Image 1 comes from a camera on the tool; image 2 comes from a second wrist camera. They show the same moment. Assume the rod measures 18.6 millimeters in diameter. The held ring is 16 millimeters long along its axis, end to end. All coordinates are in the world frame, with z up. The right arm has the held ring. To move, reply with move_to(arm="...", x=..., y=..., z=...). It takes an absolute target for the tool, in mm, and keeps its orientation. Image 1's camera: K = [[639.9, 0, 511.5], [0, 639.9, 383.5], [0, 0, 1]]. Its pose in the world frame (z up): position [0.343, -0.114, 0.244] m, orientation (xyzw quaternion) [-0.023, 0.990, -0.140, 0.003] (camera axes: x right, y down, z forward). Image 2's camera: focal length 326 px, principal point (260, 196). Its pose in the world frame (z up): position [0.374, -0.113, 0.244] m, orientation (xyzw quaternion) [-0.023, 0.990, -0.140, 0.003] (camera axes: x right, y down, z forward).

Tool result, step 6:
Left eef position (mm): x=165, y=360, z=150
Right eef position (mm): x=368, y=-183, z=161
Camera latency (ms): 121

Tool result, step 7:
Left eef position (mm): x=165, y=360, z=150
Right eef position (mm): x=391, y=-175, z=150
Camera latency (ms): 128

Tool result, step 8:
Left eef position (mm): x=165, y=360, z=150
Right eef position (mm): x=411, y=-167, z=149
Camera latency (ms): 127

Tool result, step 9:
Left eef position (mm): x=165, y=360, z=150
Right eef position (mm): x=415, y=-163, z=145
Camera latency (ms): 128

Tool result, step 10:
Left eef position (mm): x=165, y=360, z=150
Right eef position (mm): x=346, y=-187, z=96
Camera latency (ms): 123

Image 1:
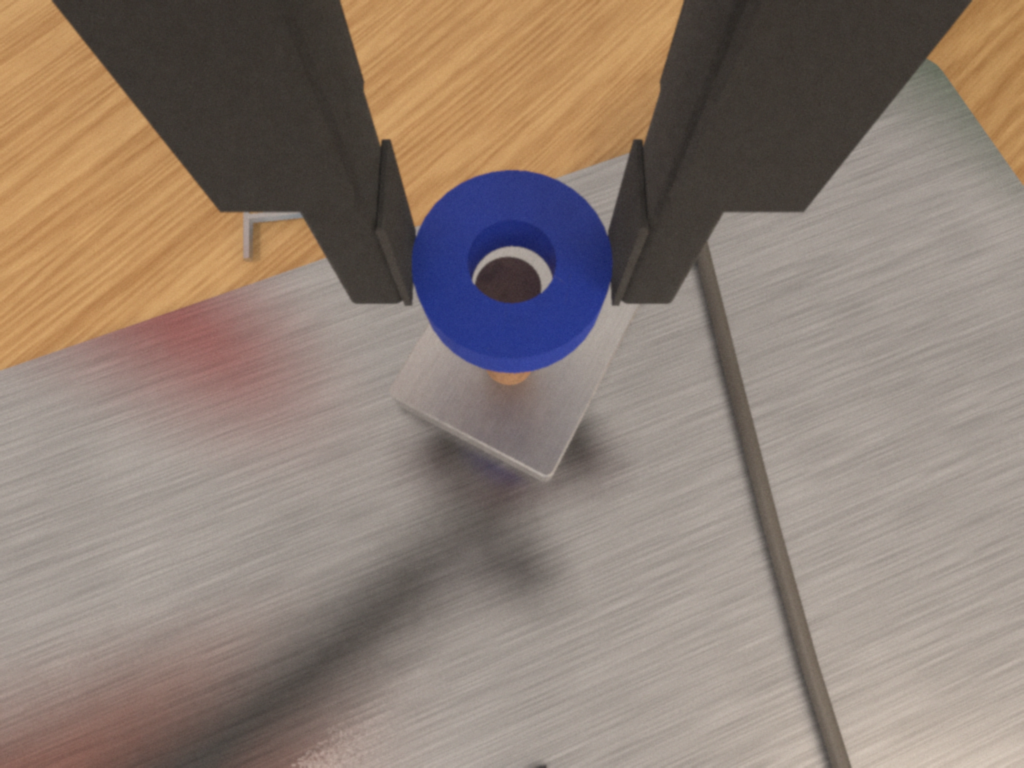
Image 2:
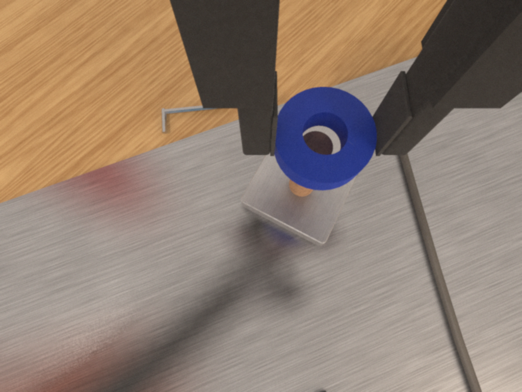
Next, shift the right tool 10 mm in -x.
move_to(arm="right", x=336, y=-187, z=96)
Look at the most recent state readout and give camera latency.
123 ms
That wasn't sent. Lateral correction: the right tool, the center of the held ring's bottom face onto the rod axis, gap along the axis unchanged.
move_to(arm="right", x=347, y=-188, z=96)
